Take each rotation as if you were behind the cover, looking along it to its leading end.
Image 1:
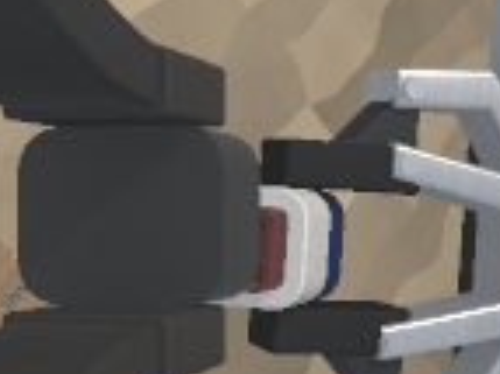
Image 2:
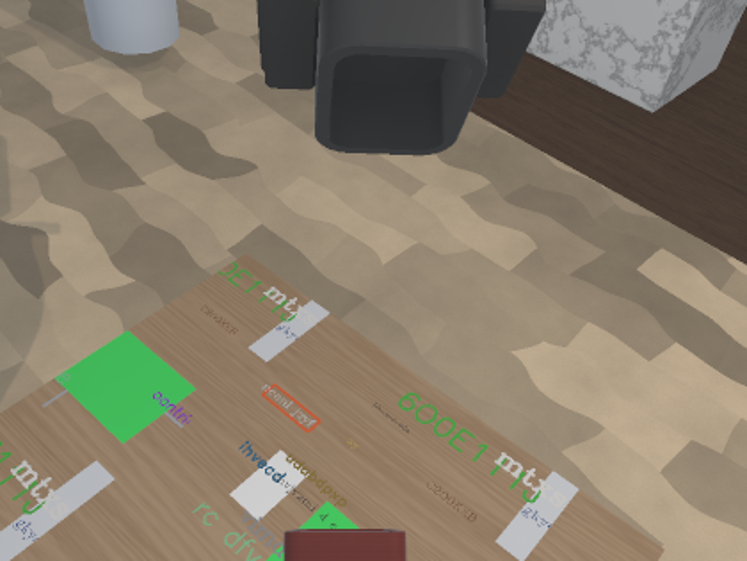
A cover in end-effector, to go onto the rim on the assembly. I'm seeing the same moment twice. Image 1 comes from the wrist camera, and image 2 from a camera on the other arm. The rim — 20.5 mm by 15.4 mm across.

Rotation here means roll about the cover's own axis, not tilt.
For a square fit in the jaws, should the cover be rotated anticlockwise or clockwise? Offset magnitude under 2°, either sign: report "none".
none
